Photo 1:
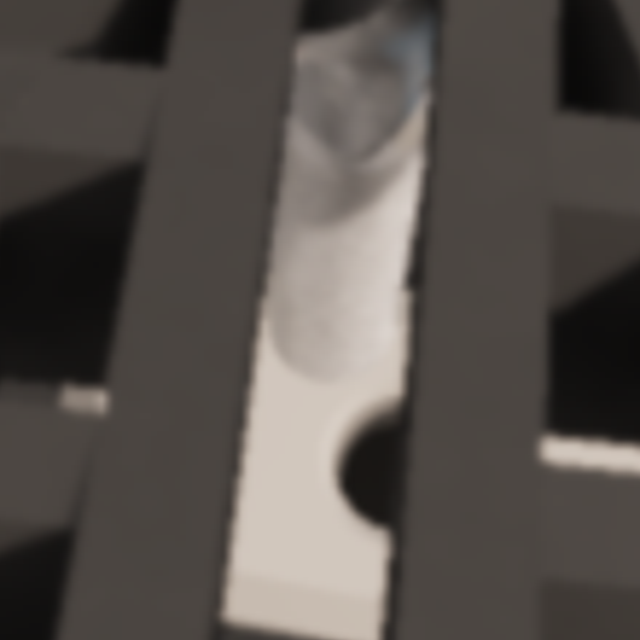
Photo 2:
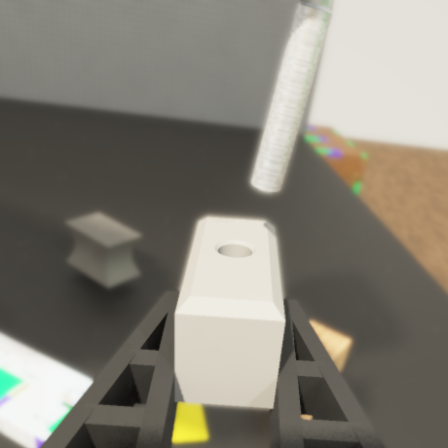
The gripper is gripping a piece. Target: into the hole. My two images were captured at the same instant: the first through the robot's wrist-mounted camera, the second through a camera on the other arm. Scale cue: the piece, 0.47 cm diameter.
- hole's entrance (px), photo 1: (398, 462)
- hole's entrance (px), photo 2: (235, 248)
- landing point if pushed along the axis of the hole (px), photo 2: (259, 241)
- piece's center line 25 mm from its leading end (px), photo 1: (354, 87)
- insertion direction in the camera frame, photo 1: [-0.01, 0.32, 0.95]
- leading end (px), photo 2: (264, 188)
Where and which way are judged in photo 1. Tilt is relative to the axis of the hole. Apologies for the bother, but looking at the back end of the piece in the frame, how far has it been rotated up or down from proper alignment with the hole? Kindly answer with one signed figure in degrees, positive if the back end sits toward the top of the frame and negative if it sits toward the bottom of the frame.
+9.3°
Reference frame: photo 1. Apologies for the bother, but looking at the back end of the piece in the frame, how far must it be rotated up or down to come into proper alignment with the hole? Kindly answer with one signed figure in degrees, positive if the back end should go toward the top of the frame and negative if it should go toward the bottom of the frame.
-9.3°
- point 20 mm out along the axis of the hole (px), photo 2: (244, 112)
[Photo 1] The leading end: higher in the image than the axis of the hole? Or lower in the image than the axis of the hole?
higher
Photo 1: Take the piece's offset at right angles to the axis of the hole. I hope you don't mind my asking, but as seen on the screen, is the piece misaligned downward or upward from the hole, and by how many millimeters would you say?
Upward, 4.4 mm
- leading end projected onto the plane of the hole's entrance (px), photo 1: (334, 351)
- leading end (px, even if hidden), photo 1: (329, 324)
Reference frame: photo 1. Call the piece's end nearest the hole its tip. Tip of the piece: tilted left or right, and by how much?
Left by 2.8°
